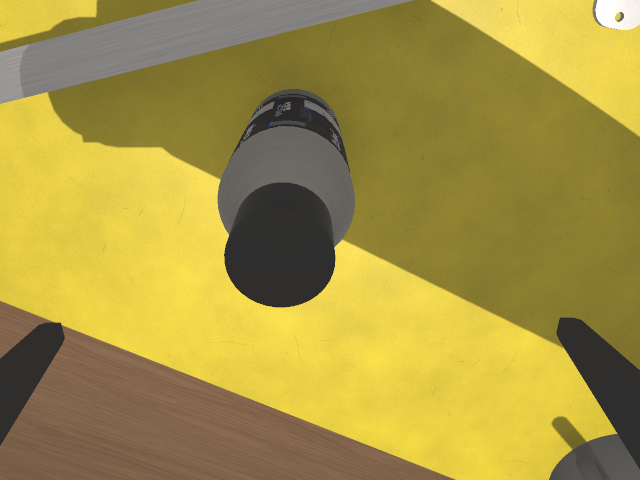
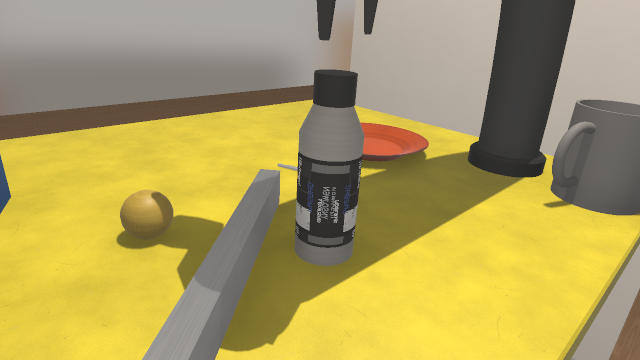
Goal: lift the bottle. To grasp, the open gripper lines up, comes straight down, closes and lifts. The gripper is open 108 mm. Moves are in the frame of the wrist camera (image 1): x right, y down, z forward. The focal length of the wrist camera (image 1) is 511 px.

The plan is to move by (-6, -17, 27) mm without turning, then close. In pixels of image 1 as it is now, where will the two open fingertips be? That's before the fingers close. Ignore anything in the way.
(89, 249) and (488, 246)

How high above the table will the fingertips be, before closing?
122 mm

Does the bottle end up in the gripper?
Yes.

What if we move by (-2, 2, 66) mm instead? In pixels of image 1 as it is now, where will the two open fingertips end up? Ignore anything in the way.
(153, 301) and (465, 298)

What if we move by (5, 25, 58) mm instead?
(167, 375) and (492, 371)

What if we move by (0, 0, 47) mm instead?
(139, 303) and (487, 300)
